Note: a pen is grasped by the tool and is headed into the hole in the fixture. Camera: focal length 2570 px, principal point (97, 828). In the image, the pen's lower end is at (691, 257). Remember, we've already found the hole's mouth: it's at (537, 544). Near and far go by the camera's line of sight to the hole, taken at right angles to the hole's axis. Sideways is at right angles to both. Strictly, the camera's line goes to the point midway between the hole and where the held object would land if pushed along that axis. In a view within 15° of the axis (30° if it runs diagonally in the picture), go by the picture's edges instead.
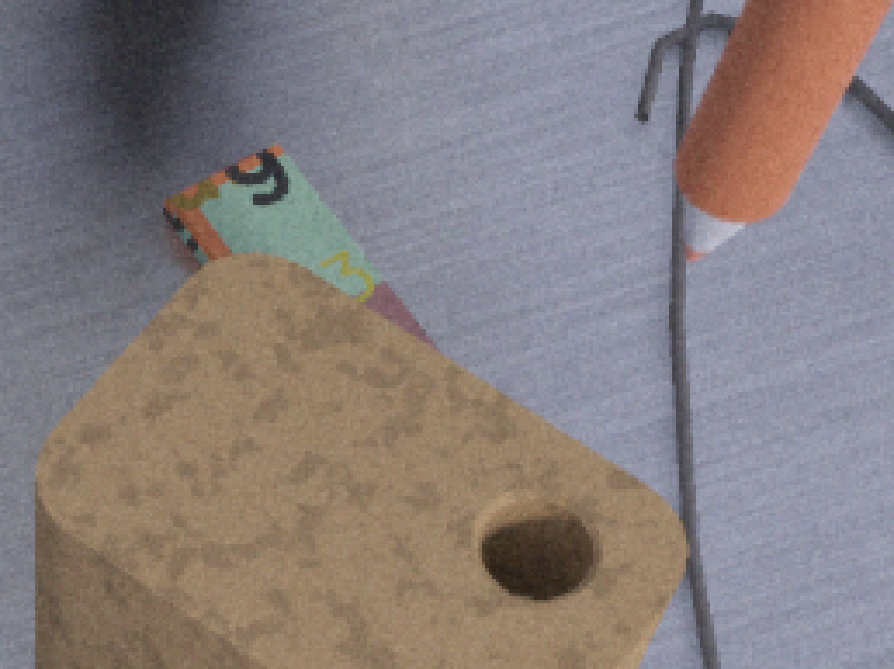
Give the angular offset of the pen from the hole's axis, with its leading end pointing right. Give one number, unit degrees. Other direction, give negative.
-3

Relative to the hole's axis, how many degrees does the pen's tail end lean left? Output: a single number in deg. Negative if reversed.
-3

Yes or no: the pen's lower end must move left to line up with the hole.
yes

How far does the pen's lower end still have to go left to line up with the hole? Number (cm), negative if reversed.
0.39

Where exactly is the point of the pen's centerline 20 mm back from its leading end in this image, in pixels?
(759, 119)

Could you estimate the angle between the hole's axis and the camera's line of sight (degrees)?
31

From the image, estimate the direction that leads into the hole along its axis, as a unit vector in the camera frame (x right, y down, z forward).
[-0.03, 0.39, 0.92]

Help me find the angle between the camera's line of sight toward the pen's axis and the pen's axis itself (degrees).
38

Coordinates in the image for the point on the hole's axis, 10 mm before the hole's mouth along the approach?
(554, 498)

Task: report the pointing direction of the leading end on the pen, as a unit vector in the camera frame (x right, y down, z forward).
[-0.07, 0.37, 0.92]

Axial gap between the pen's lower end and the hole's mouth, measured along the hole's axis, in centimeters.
5.50 cm

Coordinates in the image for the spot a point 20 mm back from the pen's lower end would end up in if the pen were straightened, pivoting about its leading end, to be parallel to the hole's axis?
(748, 115)

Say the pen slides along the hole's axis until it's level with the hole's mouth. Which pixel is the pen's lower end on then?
(572, 554)

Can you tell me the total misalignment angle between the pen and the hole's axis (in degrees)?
3
